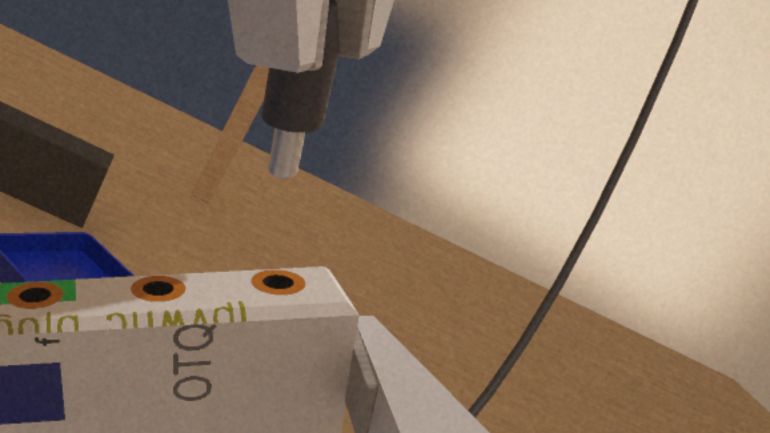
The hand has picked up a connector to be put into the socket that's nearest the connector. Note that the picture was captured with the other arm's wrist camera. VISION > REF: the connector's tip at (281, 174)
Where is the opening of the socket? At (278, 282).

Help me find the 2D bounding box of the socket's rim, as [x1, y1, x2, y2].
[262, 274, 293, 289]
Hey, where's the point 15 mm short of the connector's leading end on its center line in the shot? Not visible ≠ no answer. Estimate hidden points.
(296, 97)
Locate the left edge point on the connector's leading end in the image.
(271, 172)
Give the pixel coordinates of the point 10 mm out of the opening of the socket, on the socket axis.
(282, 234)
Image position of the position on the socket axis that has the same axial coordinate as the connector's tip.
(286, 186)
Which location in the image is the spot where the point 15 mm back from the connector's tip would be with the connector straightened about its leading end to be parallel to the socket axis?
(288, 92)
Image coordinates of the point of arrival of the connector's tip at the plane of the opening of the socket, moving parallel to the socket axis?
(274, 267)
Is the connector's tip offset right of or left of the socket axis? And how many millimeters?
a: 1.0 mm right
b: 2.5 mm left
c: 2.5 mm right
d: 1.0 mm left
d
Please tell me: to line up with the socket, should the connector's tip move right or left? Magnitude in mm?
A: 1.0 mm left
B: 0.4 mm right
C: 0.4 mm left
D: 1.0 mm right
D
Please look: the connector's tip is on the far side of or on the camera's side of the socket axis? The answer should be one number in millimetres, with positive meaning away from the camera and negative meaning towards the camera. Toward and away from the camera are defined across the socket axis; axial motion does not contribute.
6.2
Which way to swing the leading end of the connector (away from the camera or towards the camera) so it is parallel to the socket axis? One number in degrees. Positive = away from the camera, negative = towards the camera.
-8
